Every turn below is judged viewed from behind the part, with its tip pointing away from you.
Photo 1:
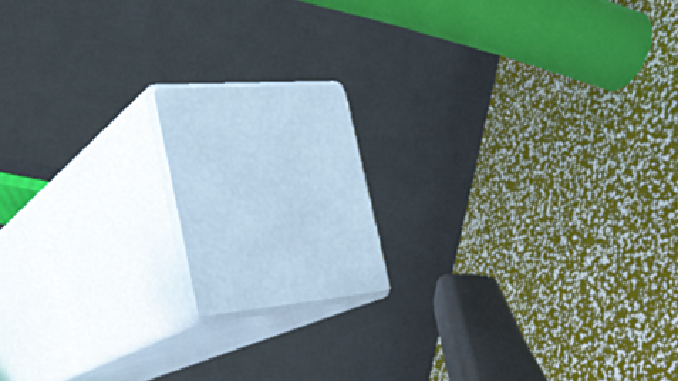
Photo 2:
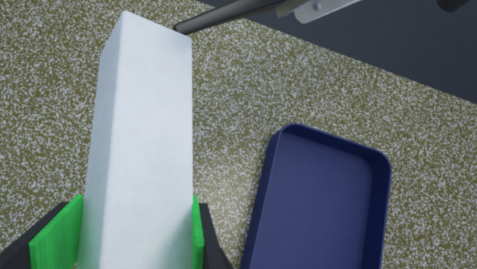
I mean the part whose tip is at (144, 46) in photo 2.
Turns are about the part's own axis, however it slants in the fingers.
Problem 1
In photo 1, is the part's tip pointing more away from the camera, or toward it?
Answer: toward
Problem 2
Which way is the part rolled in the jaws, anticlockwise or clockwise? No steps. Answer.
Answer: clockwise
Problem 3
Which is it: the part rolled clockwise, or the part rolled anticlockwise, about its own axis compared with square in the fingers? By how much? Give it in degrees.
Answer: clockwise, 29 degrees
